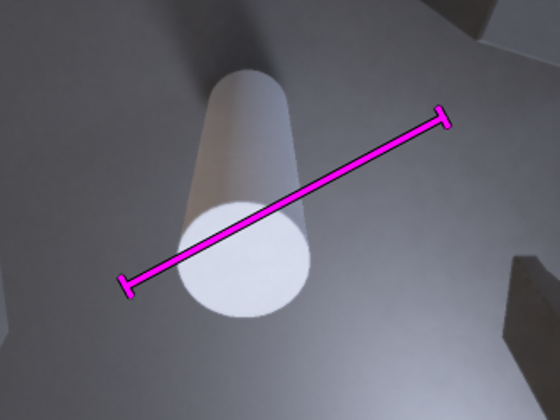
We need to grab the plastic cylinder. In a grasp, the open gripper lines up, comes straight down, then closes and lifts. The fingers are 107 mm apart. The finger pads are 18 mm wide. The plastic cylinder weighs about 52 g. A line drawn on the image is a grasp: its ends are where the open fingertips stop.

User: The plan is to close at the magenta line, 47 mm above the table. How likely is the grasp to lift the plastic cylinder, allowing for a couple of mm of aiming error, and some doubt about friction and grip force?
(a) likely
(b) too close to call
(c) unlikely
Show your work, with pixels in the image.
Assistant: Open fingertips: (125, 286) and (443, 117)
Way in: clear.
The fingers overlap it by 44 mm from their tips.
Width at the pads: 26 mm
Once gripped, the pads press on it about 10° from head-on.
Weight: about 52 g
Center of mass: (246, 165), 11 mm horizontally from the middle of where it's gripped
The pads can hold that.
Answer: a
